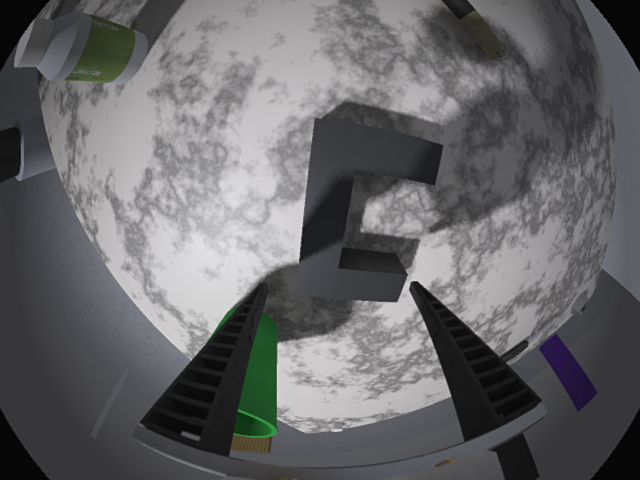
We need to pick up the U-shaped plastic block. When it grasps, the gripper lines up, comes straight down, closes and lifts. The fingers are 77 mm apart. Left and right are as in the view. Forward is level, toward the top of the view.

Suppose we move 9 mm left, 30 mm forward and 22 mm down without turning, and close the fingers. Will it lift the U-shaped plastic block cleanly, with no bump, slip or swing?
Yes.
